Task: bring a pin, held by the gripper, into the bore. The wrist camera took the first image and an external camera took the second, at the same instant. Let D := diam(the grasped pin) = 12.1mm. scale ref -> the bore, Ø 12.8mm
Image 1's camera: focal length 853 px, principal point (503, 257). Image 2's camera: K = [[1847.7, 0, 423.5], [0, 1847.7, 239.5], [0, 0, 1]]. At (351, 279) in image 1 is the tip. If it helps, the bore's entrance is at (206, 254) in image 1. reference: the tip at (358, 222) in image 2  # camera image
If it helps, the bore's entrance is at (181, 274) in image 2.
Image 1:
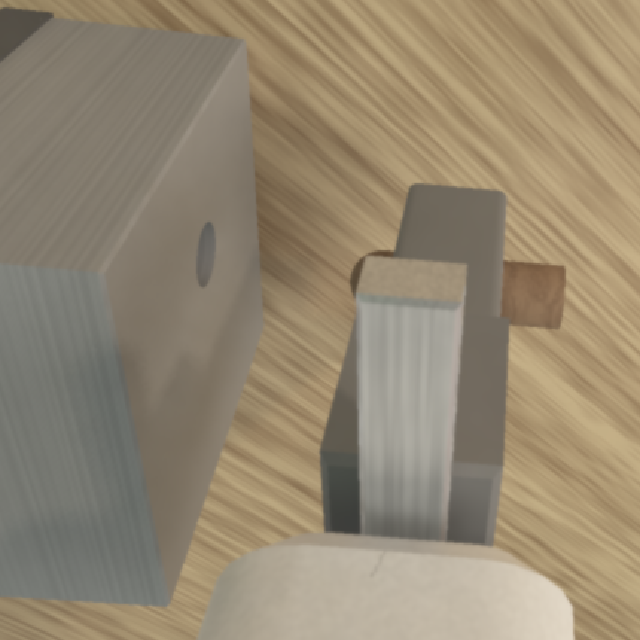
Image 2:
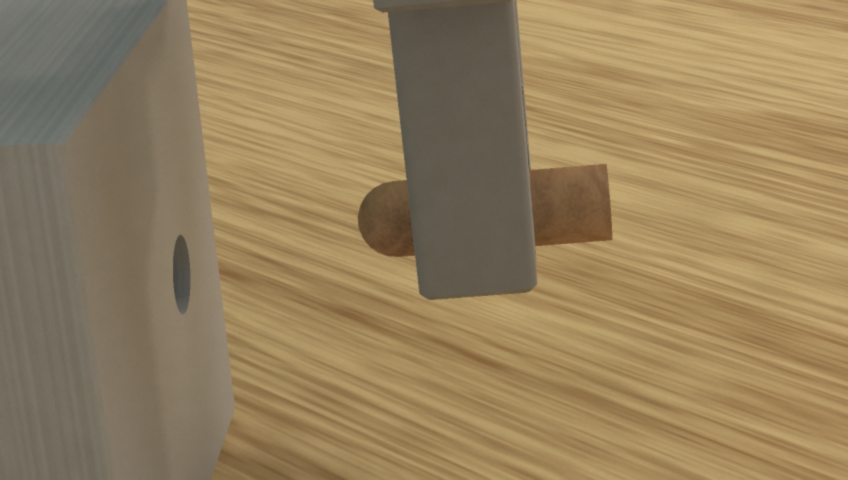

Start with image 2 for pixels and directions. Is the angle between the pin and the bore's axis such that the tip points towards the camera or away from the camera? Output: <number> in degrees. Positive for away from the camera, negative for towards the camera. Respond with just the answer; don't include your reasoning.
-1
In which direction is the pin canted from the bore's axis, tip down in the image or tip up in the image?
Down
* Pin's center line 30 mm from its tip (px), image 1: (510, 293)
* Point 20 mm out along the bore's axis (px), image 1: (310, 264)
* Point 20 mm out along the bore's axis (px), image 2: (305, 270)
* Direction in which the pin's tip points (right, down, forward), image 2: [-0.99, 0.08, 0.07]
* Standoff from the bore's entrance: 28.8 mm
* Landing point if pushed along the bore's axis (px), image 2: (180, 228)
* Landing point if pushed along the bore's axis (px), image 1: (194, 264)
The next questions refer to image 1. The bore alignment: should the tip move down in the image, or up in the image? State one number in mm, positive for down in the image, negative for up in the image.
-2.1
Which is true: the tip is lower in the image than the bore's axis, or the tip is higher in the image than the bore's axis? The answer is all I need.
Lower
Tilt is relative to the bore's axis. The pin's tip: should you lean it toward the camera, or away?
toward
